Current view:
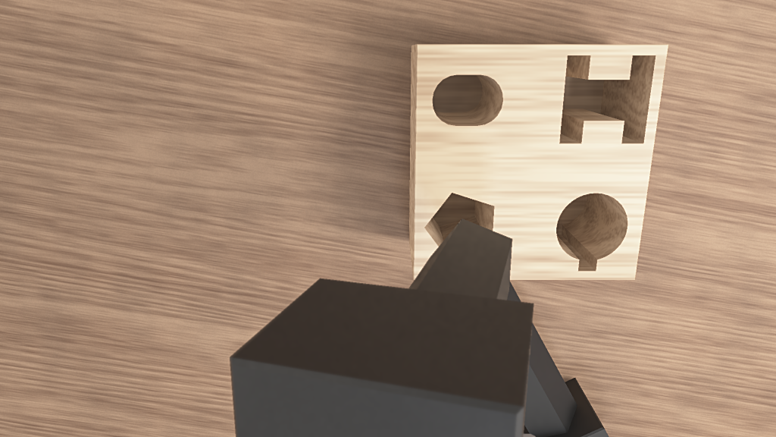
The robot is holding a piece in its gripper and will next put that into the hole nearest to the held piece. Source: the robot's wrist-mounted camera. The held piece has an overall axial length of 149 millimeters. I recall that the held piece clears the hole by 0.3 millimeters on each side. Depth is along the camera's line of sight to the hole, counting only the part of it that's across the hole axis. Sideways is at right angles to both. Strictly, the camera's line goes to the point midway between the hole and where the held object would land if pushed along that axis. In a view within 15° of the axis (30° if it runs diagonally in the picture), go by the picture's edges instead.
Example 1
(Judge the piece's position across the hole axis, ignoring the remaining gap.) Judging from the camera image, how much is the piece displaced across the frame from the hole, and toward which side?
0.8 mm toward the left

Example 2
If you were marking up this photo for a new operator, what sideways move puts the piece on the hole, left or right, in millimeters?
Right, 0.8 mm

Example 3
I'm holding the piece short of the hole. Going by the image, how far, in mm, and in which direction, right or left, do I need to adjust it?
0.8 mm, right

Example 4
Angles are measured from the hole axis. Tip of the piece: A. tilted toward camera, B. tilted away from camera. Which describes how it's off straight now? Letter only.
B

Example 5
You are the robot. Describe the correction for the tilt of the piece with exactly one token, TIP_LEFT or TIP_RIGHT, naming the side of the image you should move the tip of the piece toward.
TIP_LEFT

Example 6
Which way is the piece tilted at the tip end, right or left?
Right
